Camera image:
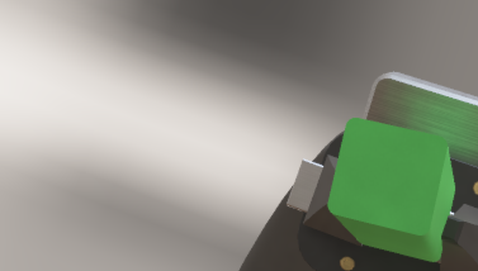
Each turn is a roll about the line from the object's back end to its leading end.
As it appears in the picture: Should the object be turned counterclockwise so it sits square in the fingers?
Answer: no

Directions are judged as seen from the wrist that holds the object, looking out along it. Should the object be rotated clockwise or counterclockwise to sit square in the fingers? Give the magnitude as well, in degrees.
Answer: counterclockwise, 7 degrees

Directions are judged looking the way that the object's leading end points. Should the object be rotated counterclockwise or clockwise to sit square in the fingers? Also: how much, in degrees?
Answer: counterclockwise, 7 degrees

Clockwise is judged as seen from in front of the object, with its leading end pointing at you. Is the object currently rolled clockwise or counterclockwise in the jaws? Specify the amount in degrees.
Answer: counterclockwise, 7 degrees
